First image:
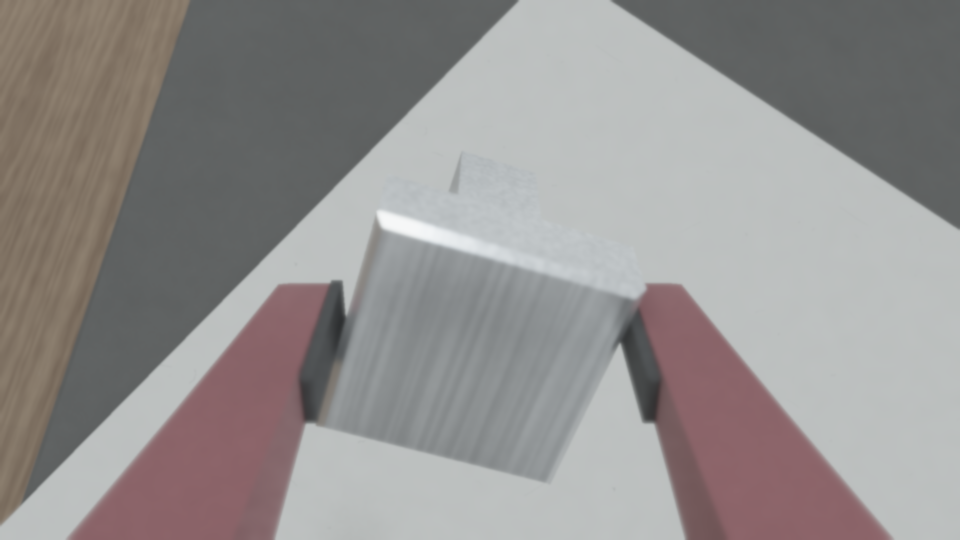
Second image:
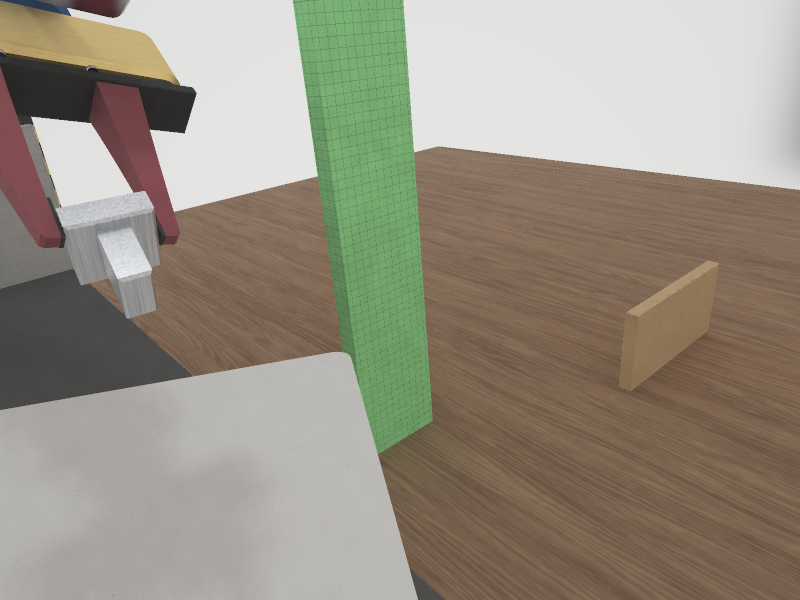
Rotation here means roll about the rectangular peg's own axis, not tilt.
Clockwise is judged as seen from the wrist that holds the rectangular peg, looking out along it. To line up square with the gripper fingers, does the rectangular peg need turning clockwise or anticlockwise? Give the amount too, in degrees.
Anticlockwise, 17.8°

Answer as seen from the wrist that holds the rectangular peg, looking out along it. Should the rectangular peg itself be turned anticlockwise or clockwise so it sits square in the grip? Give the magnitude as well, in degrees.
Anticlockwise, 17.8°

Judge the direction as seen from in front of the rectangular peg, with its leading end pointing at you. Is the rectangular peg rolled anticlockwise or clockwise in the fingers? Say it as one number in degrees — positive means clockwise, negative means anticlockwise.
-17.8

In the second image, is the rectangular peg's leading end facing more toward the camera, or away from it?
Toward
